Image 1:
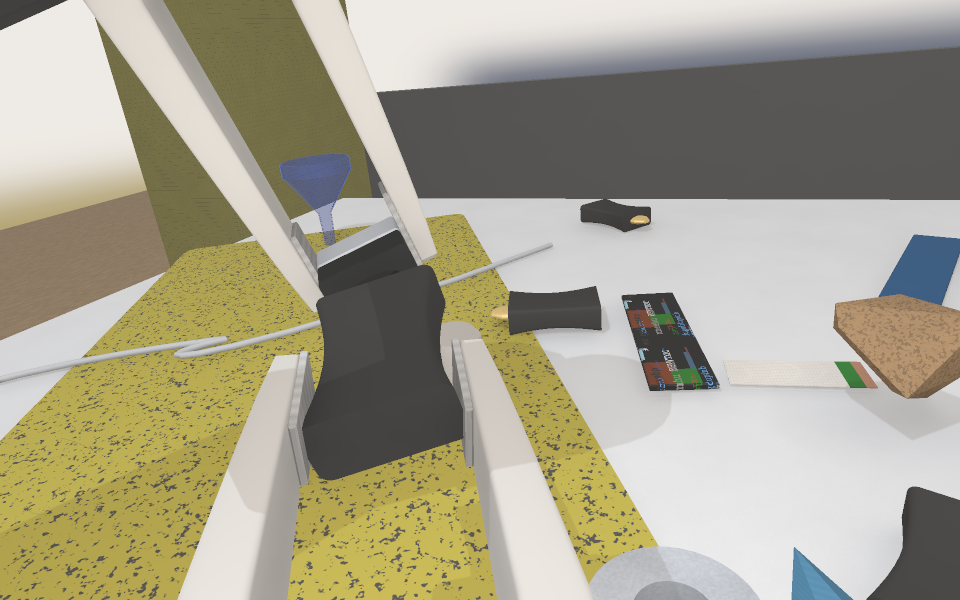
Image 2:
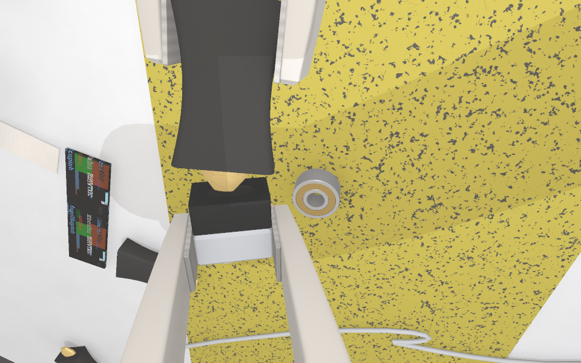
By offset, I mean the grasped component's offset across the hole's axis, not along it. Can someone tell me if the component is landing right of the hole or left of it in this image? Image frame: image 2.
It's landing left of it.

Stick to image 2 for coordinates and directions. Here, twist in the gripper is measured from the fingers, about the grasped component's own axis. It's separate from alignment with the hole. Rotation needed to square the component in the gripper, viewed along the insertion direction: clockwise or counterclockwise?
Clockwise

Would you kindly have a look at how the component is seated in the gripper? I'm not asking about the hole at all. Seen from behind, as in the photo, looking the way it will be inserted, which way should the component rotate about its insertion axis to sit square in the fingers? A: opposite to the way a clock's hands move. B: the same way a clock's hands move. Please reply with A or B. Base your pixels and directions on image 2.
B

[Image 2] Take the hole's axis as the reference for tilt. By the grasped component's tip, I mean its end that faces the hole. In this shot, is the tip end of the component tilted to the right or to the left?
It's tilted to the left.

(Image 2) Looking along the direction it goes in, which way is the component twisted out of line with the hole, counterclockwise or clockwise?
It's twisted 5° clockwise out of line.
